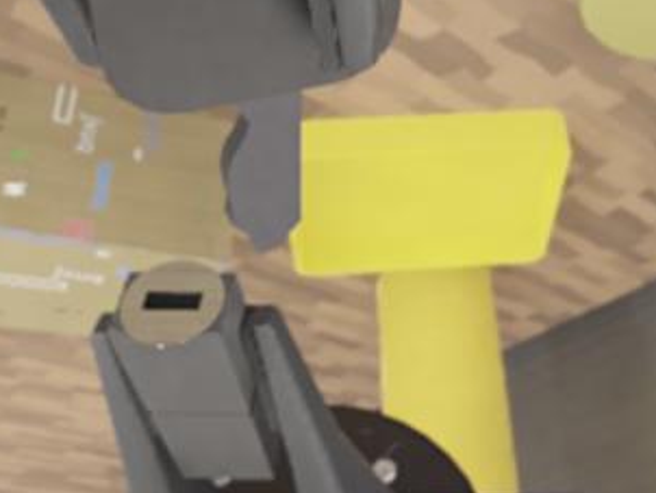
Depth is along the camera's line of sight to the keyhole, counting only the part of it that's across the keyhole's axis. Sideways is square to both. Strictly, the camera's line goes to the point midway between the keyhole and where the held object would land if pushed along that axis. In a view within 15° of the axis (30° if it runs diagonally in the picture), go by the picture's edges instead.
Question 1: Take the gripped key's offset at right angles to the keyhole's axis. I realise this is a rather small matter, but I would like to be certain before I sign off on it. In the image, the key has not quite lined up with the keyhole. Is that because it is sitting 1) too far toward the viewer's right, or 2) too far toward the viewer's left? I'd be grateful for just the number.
1
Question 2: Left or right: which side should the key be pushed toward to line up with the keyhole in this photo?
left
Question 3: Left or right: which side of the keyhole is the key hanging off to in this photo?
right
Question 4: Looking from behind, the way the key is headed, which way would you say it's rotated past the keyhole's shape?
Counterclockwise.
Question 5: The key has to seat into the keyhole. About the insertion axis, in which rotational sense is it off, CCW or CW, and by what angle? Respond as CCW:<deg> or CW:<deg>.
CCW:28
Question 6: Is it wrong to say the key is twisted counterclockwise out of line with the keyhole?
No
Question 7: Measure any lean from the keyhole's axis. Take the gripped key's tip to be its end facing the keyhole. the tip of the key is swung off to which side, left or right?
left
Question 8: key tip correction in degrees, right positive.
9
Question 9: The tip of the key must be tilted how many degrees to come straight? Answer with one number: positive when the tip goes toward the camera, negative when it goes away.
-4°
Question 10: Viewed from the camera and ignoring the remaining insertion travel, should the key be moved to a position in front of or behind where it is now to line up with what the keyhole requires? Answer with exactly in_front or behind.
behind
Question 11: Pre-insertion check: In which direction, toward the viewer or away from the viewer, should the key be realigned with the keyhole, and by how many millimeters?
Away from the viewer, 16 mm
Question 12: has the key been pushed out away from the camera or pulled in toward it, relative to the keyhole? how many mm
pulled in toward the camera, 16 mm
